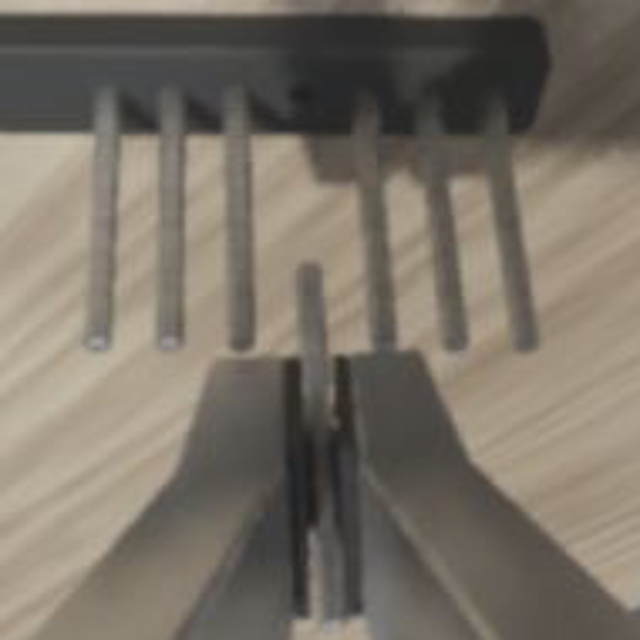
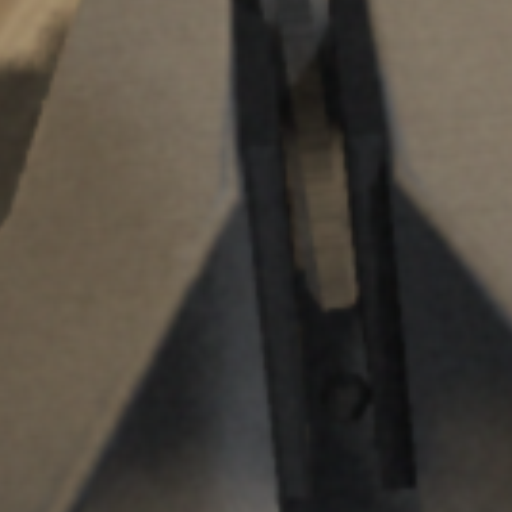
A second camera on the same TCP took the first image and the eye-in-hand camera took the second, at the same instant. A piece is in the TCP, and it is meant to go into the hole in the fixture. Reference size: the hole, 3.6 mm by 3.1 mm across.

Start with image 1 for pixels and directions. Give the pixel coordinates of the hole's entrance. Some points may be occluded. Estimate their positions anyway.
[300, 94]
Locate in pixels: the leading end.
[307, 265]
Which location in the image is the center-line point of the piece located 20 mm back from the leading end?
[320, 441]
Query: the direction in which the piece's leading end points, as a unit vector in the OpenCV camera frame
[-0.05, -0.88, 0.47]
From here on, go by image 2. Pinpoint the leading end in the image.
[335, 286]
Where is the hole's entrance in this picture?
[345, 396]
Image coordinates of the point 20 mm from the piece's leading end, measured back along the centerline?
[311, 115]
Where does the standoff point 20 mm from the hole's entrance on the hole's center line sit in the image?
[336, 310]
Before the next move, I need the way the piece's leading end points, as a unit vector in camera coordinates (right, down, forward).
[0.09, 0.58, 0.81]
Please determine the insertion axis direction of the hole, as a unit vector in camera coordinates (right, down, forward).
[0.06, 0.44, 0.89]
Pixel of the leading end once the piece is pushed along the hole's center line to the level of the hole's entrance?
[347, 396]
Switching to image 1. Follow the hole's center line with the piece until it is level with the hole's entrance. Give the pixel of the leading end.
[299, 94]
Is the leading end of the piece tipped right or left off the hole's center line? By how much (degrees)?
1 deg left
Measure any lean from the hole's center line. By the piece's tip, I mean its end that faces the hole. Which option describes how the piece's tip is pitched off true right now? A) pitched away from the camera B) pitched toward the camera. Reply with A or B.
B
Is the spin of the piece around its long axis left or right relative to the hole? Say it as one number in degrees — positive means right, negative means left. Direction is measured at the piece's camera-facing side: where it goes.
-5
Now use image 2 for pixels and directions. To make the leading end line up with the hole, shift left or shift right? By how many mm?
0.1 mm left
